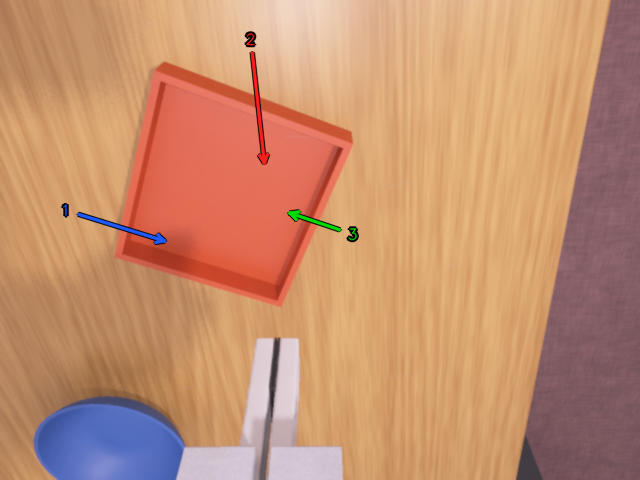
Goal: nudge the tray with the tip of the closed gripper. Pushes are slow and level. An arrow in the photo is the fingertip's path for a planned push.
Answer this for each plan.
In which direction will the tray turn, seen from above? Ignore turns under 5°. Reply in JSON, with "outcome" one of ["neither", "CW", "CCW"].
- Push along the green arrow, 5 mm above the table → {"outcome": "neither"}
